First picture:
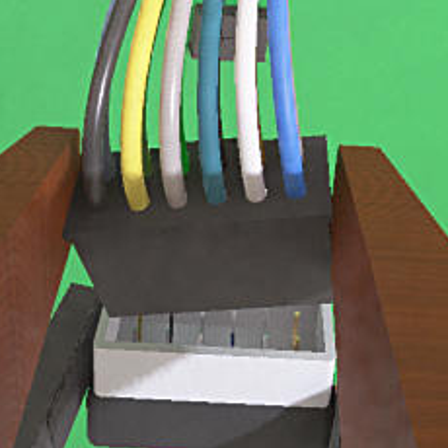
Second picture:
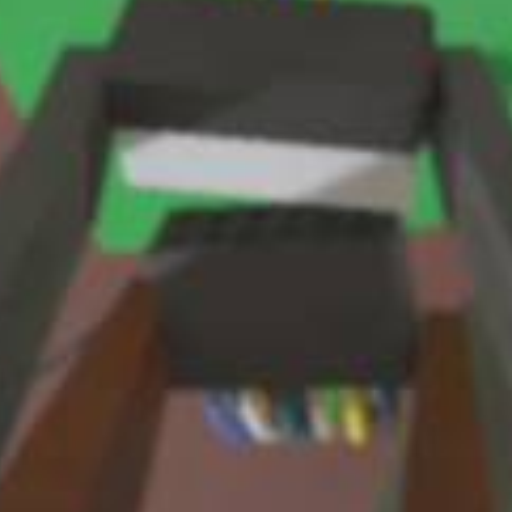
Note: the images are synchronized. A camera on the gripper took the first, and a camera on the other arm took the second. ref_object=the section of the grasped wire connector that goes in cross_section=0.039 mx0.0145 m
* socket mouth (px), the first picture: (218, 314)
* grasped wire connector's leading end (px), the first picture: (224, 271)
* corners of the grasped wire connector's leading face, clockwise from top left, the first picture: (122, 243), (331, 228), (337, 303), (109, 318)
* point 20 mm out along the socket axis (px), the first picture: (223, 228)
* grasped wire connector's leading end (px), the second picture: (272, 223)
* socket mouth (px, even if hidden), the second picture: (276, 153)
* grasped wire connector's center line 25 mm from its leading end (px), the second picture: (297, 356)
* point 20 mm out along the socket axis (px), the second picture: (281, 240)
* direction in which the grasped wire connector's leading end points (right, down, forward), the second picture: [-0.17, -0.93, -0.33]
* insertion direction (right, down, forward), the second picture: [-0.04, -0.78, -0.63]
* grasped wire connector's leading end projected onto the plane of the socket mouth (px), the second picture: (268, 166)
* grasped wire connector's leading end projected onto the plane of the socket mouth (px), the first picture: (220, 326)
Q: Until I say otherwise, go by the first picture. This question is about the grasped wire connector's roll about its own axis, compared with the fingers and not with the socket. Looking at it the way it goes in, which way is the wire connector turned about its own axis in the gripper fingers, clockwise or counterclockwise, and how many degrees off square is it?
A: 2° counterclockwise
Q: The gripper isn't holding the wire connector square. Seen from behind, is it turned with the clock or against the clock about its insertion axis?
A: It's turned against the clock.
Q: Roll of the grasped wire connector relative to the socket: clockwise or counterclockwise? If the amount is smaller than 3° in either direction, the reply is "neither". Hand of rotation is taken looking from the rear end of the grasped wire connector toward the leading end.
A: neither
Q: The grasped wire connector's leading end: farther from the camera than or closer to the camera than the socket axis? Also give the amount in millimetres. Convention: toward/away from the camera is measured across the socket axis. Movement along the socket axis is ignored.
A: closer, 3 mm
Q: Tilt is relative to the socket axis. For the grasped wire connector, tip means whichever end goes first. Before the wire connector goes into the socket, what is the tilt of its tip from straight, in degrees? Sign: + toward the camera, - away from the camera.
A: -17°
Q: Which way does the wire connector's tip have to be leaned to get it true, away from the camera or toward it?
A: Toward
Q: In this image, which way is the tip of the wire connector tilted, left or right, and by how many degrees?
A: Right, 11 degrees
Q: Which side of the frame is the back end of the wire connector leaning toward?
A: Left
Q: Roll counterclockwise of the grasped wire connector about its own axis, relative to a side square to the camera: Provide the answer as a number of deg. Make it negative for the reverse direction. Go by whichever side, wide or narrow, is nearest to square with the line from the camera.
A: -17
